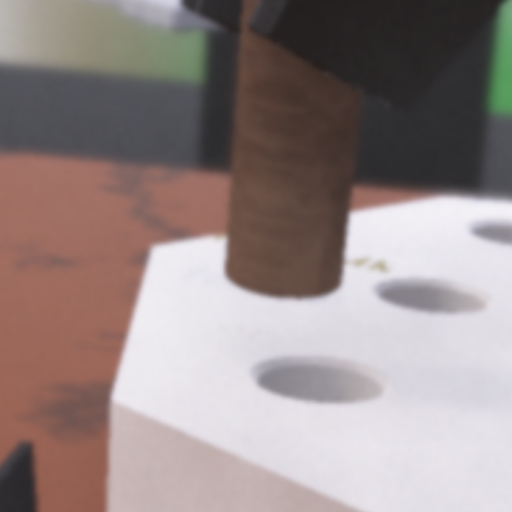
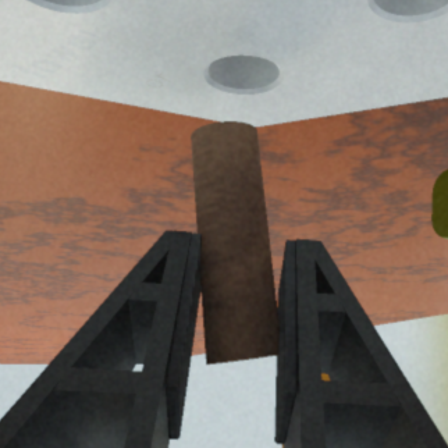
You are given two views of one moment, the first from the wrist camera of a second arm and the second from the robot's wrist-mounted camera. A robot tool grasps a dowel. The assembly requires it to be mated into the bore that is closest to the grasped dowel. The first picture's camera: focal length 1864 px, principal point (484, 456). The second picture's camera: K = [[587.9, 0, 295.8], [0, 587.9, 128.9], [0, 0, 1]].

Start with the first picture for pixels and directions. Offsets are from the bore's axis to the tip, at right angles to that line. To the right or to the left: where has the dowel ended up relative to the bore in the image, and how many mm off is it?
To the left, 4.6 mm
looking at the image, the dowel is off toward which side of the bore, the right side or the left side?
the left side
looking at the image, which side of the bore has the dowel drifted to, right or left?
left
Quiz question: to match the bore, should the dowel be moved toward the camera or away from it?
Toward it
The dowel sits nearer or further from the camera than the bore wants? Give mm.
Further, 1.7 mm.
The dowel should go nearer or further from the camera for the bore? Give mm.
Nearer, 1.7 mm.
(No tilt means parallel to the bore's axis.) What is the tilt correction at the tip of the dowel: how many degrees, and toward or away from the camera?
7° toward the camera
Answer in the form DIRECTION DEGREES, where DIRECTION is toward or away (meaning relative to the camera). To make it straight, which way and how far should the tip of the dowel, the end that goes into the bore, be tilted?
toward 7
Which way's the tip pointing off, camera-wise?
Away from the camera.
